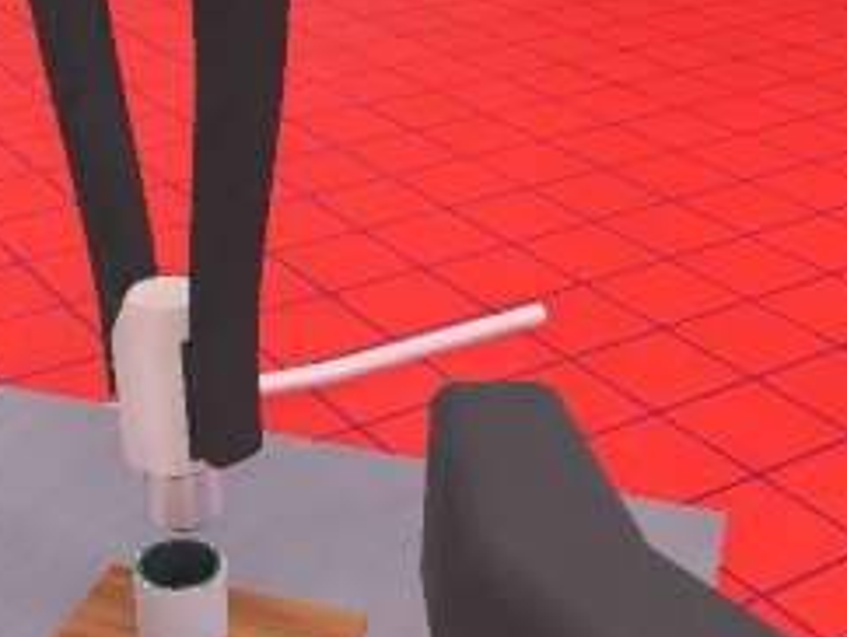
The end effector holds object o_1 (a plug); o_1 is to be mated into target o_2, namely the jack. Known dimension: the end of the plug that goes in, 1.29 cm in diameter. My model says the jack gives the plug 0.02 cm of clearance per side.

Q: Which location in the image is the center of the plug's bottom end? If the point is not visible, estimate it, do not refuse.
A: (186, 516)
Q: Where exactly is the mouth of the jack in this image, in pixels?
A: (179, 564)
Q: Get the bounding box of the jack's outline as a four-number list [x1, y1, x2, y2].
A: [140, 542, 217, 587]
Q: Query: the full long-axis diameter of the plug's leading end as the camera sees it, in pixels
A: 52 px
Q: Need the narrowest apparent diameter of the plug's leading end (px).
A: 29 px
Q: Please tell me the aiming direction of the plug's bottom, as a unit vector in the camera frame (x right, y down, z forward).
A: [0.03, 0.82, 0.58]
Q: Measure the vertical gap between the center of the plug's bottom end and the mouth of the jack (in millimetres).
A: 8.4 mm
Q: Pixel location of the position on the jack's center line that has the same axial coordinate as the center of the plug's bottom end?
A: (176, 524)
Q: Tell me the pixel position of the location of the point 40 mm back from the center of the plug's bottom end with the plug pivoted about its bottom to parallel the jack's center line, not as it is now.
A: (172, 305)
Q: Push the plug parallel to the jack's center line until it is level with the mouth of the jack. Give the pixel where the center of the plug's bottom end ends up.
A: (188, 556)
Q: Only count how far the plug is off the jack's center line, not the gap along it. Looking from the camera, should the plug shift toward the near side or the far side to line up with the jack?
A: Near side
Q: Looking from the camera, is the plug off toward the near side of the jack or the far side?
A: Far side
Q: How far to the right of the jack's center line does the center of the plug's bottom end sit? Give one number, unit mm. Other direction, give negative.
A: 1.8
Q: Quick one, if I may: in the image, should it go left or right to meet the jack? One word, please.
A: left
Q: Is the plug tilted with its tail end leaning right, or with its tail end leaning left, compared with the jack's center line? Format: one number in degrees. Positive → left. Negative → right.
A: 1
